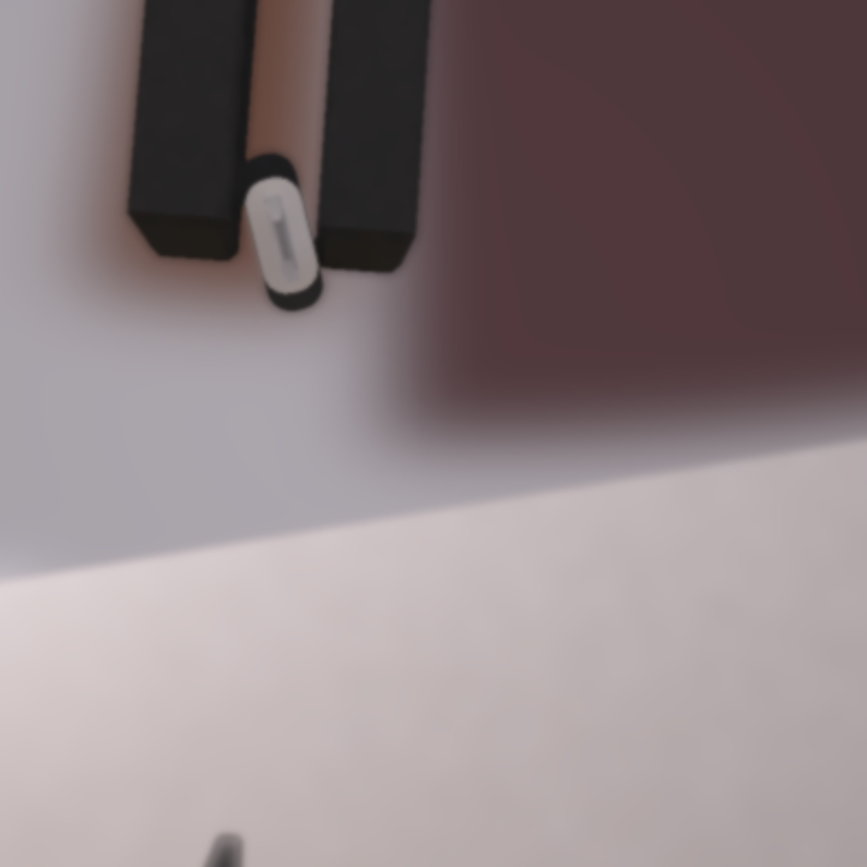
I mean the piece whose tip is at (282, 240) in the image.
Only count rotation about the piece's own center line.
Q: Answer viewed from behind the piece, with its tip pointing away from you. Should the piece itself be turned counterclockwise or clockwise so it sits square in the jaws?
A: Counterclockwise
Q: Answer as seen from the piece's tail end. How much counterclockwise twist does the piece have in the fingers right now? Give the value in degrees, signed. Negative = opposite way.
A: -18
